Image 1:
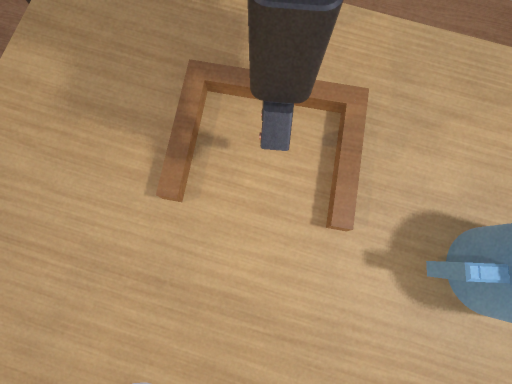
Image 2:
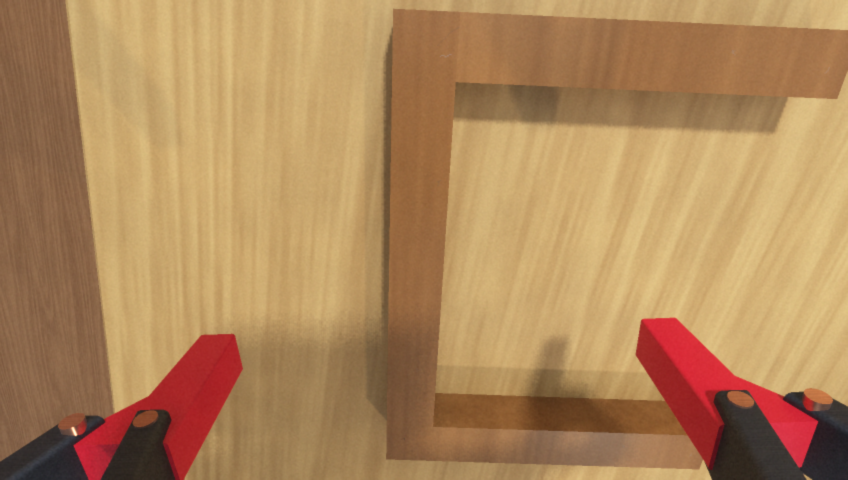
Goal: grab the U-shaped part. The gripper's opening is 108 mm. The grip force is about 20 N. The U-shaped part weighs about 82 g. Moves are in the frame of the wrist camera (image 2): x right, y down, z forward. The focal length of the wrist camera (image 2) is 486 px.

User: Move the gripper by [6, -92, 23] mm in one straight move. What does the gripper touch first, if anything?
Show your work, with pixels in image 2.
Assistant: Path of the gripper's tip: [437, 345] to [453, 40]
Height above the table: 56 mm to -2 mm
After 68 mm, a finger hits the U-shaped part at [671, 89].
Answer: The U-shaped part
